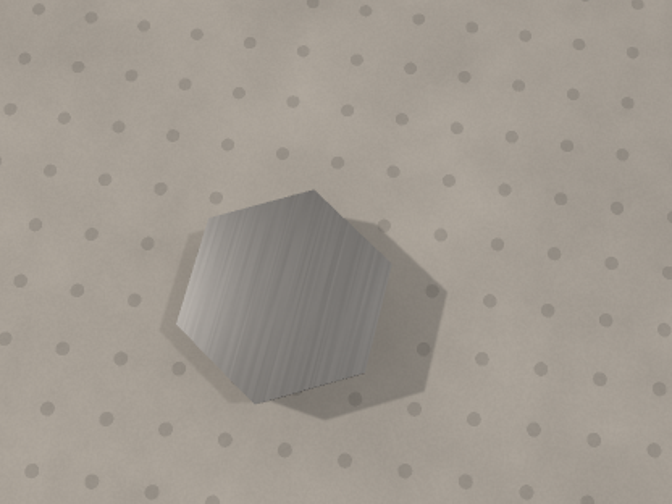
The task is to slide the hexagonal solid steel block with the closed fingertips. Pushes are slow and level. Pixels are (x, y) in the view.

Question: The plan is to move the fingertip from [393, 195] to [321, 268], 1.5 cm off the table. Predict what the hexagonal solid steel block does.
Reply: It slides along with almost no turn.
